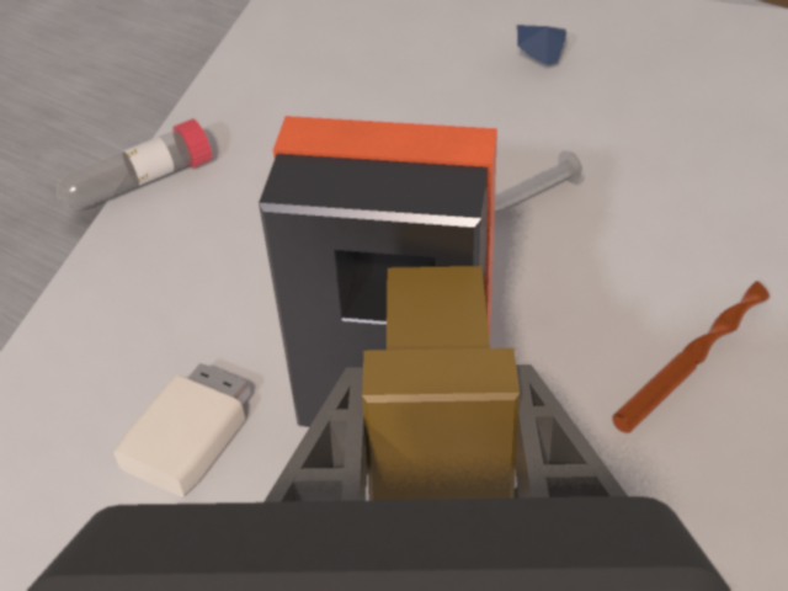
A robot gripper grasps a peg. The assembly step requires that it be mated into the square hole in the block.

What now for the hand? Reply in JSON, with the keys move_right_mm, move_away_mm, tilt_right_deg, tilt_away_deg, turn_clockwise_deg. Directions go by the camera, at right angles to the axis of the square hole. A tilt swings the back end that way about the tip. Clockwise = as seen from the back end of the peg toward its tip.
{"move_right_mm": -11.8, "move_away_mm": 3.5, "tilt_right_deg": -7, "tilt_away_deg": 10, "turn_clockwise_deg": 0}
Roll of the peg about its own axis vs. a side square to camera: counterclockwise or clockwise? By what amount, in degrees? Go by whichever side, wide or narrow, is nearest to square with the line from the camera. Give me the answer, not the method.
2° clockwise
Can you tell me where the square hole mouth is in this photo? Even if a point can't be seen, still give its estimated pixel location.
[387, 290]
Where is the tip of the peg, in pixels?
[434, 304]
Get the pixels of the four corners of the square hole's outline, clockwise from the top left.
[334, 250], [435, 258], [436, 327], [342, 319]
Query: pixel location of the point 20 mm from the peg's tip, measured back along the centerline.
[437, 359]
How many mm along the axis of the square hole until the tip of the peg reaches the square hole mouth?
4.8 mm
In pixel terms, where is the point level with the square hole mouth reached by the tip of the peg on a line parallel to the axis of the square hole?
[437, 289]
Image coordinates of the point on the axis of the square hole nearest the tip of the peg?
[383, 304]
